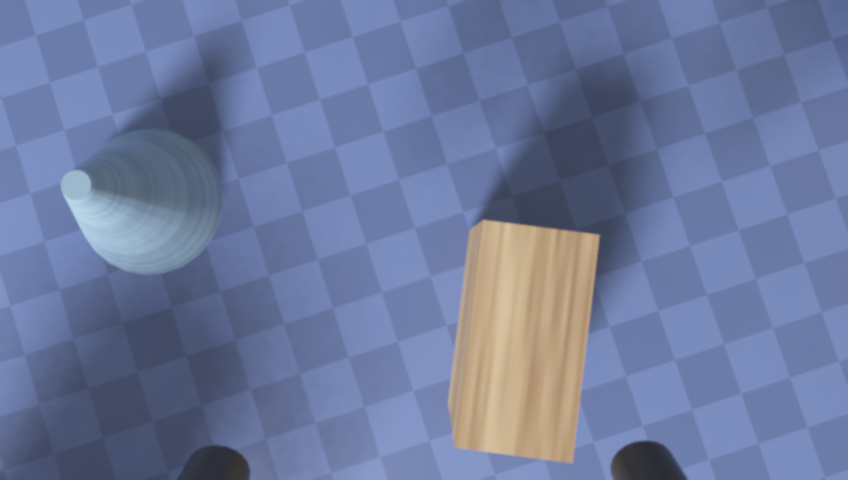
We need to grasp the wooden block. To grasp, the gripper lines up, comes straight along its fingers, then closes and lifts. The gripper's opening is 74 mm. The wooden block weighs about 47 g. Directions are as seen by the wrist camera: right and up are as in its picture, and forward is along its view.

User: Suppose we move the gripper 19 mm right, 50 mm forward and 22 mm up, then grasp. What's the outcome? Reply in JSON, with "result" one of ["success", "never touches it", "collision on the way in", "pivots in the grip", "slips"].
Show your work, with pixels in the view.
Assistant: Open fingertips: [367, 326] and [616, 323]
Their height above the table: 21 mm
Way in: clear.
The fingers overlap it by 28 mm from their tips.
Width at the pads: 30 mm
Once gripped, the pads press on it about 5° from head-on.
Weight: about 47 g
Center of mass: [513, 329]
The pads can hold that.
Answer: {"result": "success"}
